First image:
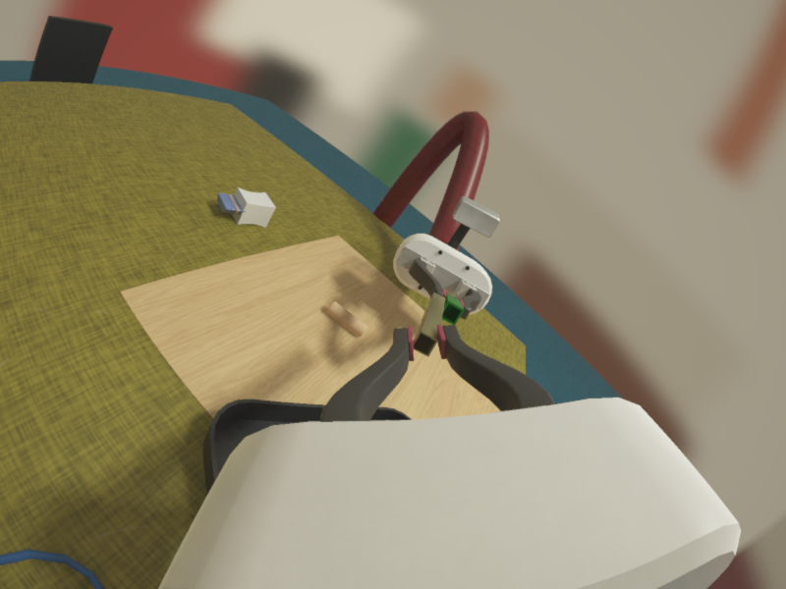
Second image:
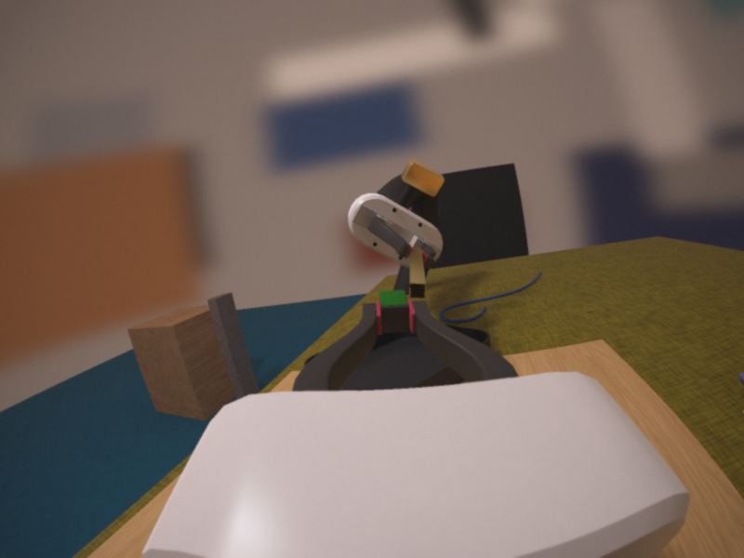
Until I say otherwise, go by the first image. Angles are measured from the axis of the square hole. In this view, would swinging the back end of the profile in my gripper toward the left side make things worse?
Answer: Yes

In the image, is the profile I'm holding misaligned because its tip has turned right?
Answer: Yes

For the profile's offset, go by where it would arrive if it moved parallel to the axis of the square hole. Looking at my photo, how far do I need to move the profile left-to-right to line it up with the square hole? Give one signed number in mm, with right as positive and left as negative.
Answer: +9.1 mm

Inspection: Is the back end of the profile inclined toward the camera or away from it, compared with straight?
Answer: The back end is inclined 4° toward the camera.

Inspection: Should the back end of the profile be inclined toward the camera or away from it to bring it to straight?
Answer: The back end should be inclined 4° away from the camera.

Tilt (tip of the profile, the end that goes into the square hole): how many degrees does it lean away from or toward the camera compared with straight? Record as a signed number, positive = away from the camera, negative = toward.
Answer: 4°

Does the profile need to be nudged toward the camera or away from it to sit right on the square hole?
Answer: Away from it

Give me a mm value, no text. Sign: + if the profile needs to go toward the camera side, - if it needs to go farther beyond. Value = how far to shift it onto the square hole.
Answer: -13.5

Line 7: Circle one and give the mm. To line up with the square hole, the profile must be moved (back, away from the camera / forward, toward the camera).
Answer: Back, away from the camera, 13.5 mm

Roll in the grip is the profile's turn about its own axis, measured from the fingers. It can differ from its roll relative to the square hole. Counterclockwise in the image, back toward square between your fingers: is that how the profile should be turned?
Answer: Yes

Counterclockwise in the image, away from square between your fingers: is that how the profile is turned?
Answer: No

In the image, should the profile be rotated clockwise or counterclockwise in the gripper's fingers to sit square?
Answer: counterclockwise
